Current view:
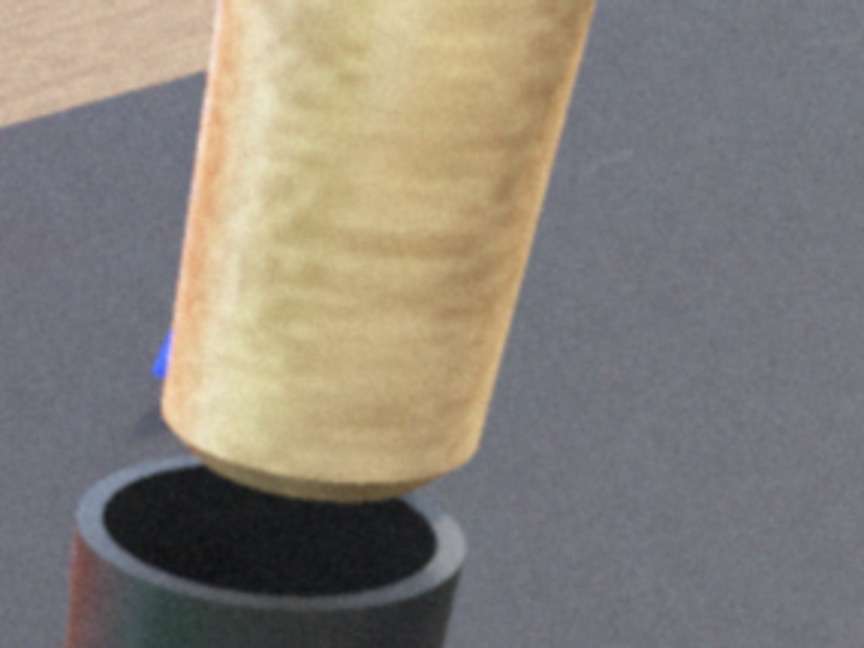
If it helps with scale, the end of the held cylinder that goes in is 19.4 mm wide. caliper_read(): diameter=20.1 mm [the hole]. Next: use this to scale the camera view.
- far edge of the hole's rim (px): (278, 464)
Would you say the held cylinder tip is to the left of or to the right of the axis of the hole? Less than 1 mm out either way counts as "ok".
right
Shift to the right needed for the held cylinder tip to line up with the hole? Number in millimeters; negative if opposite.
-2
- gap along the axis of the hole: 2 mm
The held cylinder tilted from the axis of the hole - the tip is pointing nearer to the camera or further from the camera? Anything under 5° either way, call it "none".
none
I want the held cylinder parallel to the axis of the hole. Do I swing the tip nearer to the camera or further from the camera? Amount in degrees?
1° nearer
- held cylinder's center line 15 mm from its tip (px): (361, 200)
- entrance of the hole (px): (267, 524)
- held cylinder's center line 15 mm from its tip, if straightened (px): (353, 199)
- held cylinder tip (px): (311, 451)
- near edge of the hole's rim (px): (254, 594)
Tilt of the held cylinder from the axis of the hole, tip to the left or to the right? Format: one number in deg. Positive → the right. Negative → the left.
-2
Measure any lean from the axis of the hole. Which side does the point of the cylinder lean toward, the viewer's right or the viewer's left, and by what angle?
The viewer's left, 2°
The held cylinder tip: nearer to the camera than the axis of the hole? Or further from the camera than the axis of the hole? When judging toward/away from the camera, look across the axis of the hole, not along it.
further
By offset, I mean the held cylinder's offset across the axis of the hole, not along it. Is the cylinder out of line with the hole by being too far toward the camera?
No
